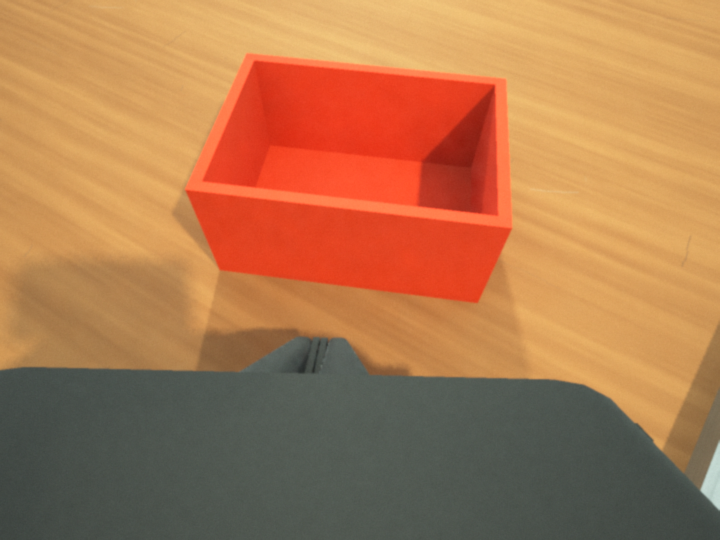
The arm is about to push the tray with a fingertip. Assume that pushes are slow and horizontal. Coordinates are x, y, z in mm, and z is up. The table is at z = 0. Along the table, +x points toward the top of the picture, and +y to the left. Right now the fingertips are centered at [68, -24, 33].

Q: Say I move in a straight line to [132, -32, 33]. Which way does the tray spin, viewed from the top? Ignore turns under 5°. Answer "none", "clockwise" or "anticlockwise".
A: none
